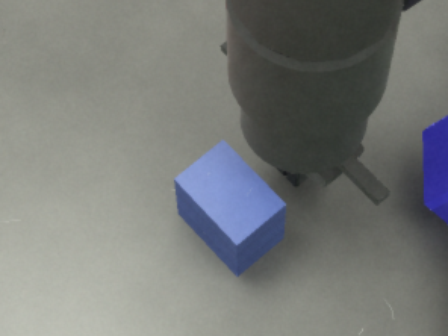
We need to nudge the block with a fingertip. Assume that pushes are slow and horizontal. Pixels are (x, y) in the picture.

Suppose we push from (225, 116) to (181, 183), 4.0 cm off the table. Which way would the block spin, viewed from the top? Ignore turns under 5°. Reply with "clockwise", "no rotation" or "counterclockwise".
counterclockwise
